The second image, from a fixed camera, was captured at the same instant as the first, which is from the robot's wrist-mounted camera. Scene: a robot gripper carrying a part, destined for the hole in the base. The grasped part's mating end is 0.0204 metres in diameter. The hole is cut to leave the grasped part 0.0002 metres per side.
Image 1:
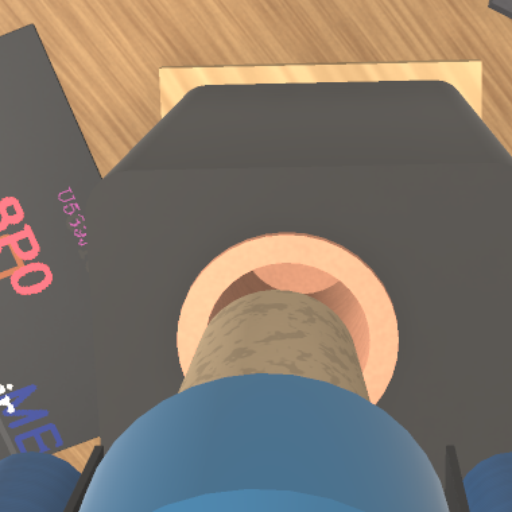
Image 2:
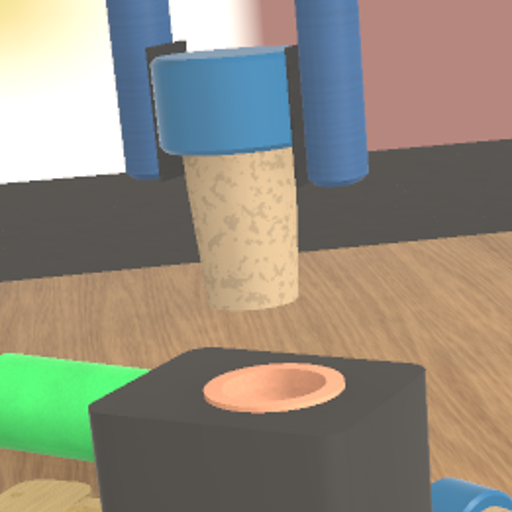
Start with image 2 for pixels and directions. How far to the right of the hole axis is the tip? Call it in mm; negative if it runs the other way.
-2.5
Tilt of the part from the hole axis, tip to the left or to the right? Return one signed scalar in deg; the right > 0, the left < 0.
1
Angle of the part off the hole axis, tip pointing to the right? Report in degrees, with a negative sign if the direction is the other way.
1
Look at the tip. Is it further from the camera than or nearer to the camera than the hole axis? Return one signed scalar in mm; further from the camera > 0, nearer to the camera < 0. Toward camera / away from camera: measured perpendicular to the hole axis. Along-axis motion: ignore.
-4.6
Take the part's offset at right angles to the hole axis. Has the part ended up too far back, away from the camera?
No
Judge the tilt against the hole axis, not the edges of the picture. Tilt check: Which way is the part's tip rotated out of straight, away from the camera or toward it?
The tip is rotated 2° toward the camera.
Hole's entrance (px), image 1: (287,341)
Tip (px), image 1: (276,366)
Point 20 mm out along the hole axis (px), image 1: (278,417)
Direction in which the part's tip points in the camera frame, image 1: [-0.03, -0.20, 0.98]
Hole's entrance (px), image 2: (274,384)
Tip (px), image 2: (253,300)
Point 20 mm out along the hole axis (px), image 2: (265,286)
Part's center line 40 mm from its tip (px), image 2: (231,86)
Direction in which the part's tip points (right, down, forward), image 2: [0.07, 0.94, 0.32]
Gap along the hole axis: 18.7 mm
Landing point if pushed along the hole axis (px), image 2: (262,392)
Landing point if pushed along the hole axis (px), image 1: (285,302)
